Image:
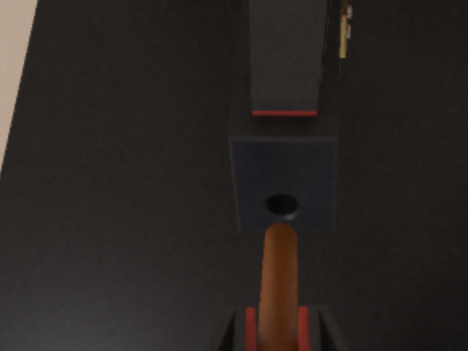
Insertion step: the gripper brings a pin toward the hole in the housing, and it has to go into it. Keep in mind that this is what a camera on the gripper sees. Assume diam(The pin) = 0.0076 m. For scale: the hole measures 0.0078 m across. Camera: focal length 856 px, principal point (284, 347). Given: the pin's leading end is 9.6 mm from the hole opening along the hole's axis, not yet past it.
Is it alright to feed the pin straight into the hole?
Not yet. Swing the pin's back end 32° further from the camera, pivoting on its leading end. Then push it straight in.
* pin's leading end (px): (280, 238)
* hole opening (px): (282, 207)
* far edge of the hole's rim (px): (281, 218)
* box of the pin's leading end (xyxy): [265, 222, 296, 252]
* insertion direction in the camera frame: [0.04, -0.84, 0.54]
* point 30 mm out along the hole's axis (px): (276, 307)
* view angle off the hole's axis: 48°
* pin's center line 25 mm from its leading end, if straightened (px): (275, 324)
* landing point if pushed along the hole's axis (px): (282, 207)
